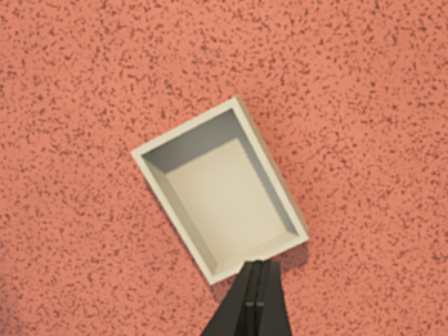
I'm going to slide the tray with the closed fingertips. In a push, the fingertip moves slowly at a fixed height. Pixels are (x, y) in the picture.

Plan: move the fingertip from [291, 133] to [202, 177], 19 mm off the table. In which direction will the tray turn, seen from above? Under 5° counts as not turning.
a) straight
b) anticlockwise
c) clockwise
b
